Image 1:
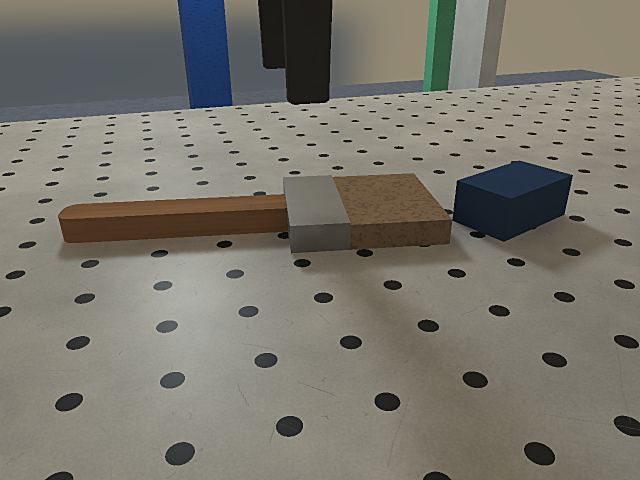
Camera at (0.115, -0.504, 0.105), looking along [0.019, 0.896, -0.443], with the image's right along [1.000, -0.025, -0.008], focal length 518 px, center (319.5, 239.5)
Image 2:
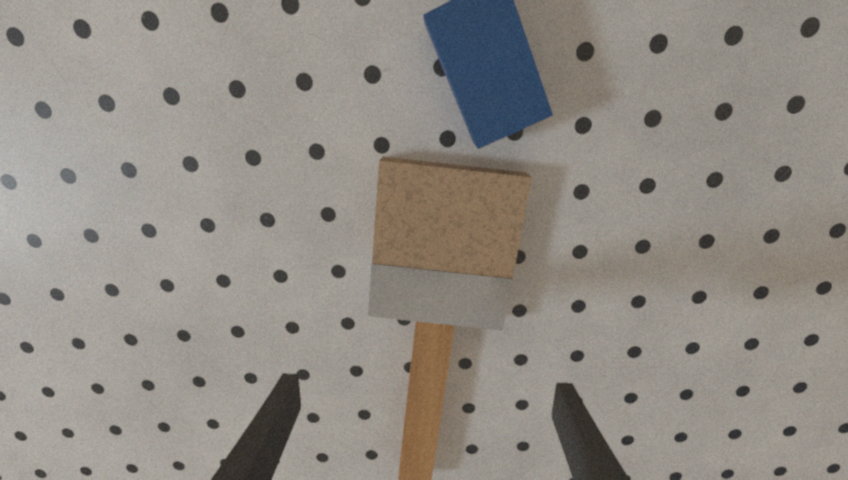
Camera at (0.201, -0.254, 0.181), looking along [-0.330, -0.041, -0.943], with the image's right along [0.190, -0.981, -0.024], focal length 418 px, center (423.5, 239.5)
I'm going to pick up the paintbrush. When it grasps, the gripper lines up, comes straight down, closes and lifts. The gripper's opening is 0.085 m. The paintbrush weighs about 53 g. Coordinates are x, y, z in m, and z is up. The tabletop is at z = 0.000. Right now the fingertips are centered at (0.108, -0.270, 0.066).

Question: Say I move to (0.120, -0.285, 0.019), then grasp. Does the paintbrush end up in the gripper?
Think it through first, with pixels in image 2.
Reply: Open fingertips: (370, 300) and (566, 306)
Their height above the table: 0.019 m
Way in: clear.
Between the pads: nothing. They close 0.006 m short of it.
Answer: No
